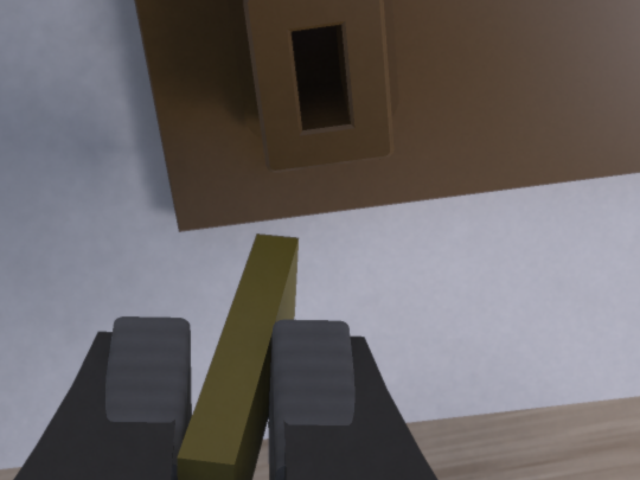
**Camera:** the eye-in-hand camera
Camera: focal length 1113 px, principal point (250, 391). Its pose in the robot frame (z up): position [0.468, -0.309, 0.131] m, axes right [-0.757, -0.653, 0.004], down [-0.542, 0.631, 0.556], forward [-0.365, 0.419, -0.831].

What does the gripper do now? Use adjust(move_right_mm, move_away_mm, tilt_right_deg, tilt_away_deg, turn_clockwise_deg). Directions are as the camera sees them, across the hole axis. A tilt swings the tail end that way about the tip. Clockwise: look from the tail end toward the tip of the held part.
adjust(6.1, -18.5, 10, 0, -9)

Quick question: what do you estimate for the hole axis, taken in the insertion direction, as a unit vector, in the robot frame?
[0.00, 0.00, -1.00]

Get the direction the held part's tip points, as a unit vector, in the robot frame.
[-0.11, -0.13, -0.99]

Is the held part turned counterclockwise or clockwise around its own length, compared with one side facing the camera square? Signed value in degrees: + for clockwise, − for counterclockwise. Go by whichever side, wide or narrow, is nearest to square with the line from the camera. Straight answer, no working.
-13

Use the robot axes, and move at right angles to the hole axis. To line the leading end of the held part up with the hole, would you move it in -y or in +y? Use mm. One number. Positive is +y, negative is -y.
-17.0
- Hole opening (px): (321, 80)
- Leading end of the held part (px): (276, 275)
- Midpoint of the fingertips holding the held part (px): (230, 373)
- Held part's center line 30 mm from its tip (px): (219, 463)
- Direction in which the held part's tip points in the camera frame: [0.17, -0.57, 0.81]
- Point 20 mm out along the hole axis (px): (336, 165)
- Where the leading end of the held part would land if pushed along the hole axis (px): (275, 268)
